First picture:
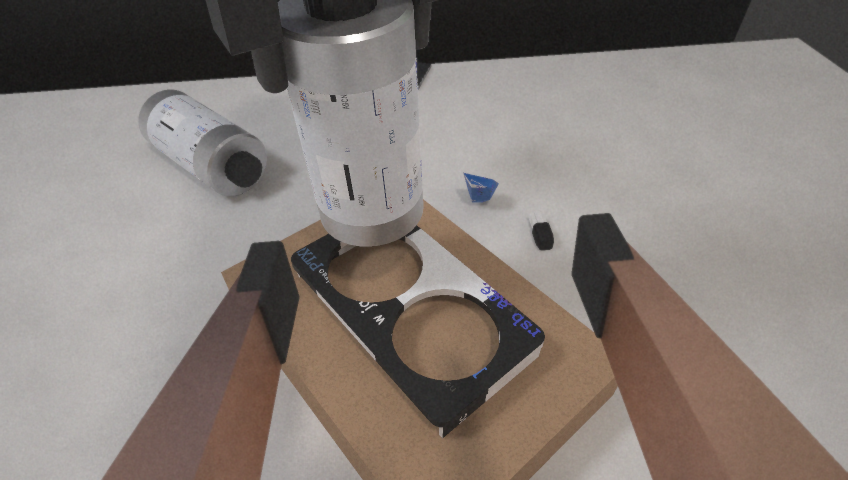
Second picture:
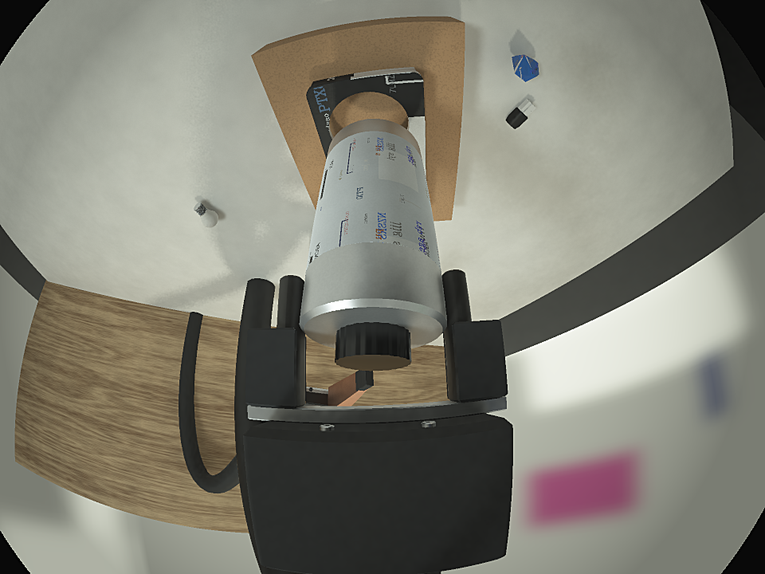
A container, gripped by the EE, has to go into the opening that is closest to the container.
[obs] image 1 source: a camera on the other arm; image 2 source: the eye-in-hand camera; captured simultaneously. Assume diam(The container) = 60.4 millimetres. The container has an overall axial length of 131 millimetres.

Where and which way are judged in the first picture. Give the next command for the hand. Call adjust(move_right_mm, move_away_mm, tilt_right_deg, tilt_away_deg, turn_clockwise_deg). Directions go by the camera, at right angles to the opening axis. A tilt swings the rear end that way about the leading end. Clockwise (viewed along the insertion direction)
adjust(-2.1, -1.9, 2, 1, 0)
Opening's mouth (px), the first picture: (374, 263)
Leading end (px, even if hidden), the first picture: (372, 210)
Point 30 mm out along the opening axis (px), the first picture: (371, 230)
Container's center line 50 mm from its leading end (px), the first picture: (361, 140)
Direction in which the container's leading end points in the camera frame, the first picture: [0.04, 0.68, 0.73]
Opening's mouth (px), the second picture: (369, 127)
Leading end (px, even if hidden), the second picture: (374, 156)
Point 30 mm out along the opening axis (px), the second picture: (369, 146)
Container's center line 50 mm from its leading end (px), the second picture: (373, 209)
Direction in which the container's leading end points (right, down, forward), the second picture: [0.00, -0.90, 0.44]
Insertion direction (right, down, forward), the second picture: [-0.03, -0.90, 0.44]
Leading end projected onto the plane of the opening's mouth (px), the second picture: (372, 126)
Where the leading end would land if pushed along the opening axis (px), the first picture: (377, 261)

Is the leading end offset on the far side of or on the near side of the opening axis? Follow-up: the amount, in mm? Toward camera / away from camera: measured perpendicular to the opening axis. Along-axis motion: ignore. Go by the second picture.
Near side, 0.8 mm
